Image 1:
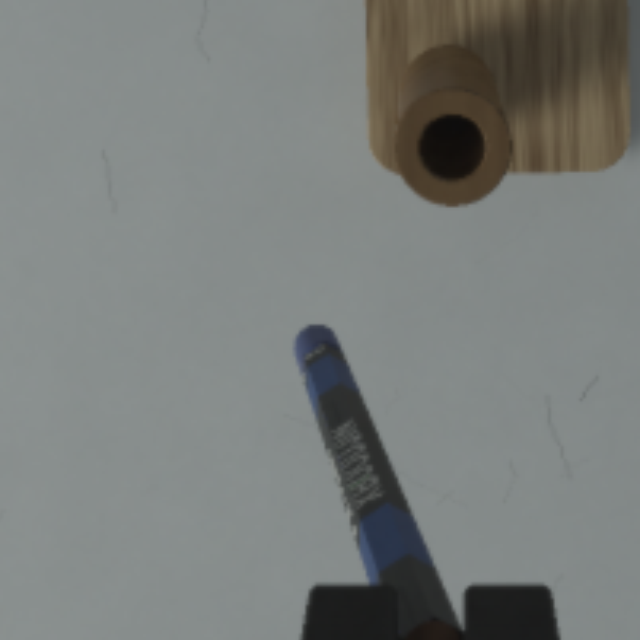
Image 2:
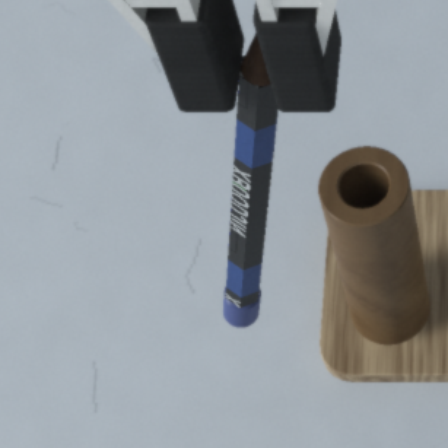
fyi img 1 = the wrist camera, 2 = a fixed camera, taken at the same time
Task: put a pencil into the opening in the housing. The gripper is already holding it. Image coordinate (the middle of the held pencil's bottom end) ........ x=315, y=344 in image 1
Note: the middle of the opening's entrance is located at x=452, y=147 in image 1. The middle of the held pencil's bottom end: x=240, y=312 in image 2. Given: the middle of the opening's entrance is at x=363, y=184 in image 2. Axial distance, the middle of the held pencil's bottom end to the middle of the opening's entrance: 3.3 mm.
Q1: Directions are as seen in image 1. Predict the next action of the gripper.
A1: Tilt the pencil's rear end 12° left, pivoting on its leading end. Move the pencil 23.6 mm right and 33.1 mm up in the image. Then push it straight in.
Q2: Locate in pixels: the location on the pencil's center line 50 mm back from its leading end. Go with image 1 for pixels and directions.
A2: x=360, y=464
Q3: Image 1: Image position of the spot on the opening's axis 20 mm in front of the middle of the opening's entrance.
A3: x=454, y=171
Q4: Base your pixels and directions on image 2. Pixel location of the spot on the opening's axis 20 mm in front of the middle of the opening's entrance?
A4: x=354, y=139
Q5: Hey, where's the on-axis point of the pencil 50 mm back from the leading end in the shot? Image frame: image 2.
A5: x=250, y=204
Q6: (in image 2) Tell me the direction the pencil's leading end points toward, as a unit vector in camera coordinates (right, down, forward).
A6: [-0.15, 0.52, 0.84]
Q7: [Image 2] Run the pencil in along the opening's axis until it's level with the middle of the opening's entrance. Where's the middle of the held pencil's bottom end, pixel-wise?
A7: x=243, y=319
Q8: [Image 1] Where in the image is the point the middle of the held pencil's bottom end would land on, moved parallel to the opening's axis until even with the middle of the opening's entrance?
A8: x=316, y=338
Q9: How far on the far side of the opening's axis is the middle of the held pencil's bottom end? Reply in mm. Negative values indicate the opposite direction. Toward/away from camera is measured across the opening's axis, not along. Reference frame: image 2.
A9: -23.0
